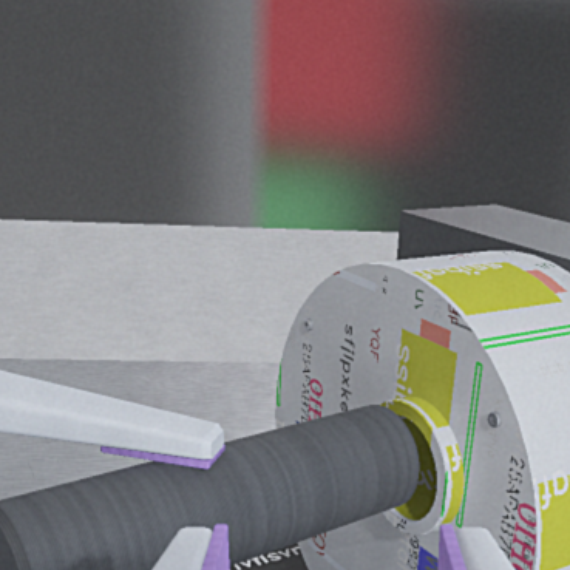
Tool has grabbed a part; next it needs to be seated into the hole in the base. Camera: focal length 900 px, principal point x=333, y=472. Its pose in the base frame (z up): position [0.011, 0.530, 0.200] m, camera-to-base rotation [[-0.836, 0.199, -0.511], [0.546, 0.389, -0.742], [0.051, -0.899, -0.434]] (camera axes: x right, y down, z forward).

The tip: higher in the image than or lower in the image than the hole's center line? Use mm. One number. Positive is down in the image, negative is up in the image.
-5.1

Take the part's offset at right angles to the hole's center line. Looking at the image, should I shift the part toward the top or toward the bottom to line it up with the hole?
Shift it toward the bottom of the image.

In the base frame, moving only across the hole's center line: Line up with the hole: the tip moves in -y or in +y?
+y

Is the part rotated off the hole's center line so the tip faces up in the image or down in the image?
up

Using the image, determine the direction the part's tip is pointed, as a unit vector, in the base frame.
[-0.99, -0.12, -0.01]

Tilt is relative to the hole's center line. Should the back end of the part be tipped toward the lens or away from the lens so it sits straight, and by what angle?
Away from the lens, 6°

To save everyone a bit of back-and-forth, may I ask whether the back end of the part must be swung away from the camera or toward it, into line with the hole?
Away

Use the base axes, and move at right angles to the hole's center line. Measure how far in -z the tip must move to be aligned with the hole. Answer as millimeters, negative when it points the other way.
3.8

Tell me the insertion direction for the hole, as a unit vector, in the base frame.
[-1.00, 0.00, 0.00]
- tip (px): x=386, y=454
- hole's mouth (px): x=402, y=468
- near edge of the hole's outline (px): x=434, y=461
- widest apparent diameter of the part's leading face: 91 px
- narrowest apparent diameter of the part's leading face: 59 px
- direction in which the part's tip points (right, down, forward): [0.76, -0.24, 0.60]
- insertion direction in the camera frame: [0.84, -0.20, 0.51]
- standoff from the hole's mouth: 3.7 mm
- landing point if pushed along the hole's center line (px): x=396, y=452
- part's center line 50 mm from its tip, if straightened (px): x=238, y=489
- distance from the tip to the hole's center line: 5.2 mm
